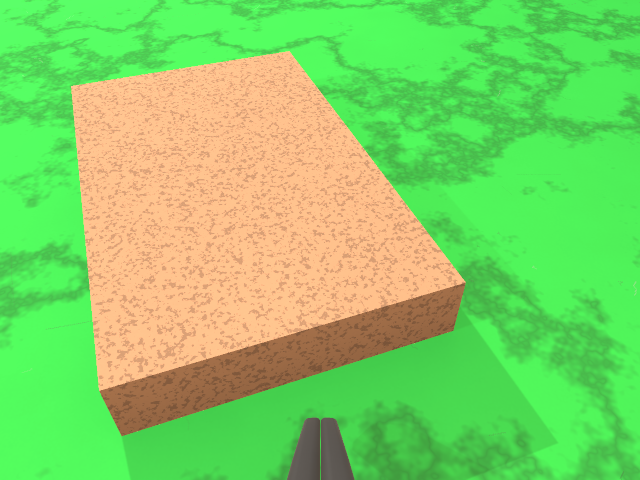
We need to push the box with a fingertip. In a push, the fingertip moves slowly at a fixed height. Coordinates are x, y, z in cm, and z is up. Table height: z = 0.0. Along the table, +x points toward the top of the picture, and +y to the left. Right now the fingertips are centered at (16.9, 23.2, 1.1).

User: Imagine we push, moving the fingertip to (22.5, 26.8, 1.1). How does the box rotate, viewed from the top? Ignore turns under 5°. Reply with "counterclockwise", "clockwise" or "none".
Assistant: clockwise
